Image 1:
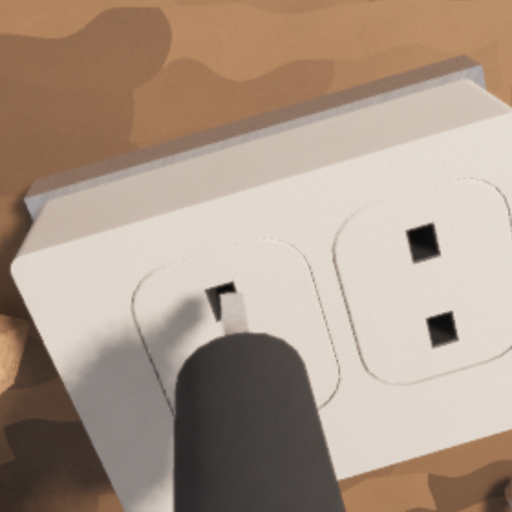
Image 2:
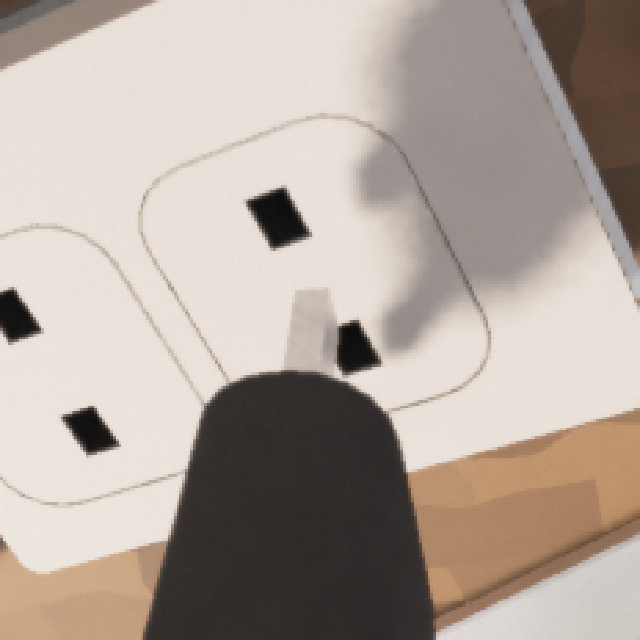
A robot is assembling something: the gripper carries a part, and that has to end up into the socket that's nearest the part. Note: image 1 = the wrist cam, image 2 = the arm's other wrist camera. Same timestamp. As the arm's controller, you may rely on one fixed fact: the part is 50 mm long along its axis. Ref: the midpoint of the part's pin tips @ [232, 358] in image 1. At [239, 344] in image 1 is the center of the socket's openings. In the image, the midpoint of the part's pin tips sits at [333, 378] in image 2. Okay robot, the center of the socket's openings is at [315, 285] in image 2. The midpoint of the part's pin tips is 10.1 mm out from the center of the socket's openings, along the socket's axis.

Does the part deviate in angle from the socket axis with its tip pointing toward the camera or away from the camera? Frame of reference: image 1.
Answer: away

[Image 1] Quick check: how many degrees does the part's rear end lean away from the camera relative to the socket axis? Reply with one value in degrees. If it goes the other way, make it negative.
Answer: -2

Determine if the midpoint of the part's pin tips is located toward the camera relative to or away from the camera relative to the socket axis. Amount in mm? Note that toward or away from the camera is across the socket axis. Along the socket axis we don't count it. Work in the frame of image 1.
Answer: 6.1 mm toward

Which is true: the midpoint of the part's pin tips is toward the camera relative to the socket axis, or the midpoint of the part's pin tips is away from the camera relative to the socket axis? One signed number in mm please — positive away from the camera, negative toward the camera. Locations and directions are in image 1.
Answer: -6.1

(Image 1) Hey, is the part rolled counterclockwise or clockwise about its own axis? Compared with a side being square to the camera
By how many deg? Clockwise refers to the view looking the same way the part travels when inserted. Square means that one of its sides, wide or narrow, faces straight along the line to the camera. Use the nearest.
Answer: 4° clockwise

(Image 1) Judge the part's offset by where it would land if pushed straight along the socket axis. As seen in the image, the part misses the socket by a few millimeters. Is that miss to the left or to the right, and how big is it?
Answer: To the left, 1.6 mm

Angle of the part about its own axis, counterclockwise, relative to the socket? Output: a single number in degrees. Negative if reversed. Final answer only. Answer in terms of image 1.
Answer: -15

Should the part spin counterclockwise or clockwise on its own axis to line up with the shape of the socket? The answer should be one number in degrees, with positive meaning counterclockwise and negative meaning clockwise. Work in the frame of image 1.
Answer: 15

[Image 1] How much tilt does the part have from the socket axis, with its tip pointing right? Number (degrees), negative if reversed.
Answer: -2

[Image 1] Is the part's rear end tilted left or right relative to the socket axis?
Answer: right
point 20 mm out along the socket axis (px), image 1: [246, 428]
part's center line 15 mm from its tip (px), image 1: [240, 424]
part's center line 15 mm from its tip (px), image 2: [323, 489]
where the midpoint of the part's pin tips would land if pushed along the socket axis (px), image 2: [337, 321]
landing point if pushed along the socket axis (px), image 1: [230, 320]
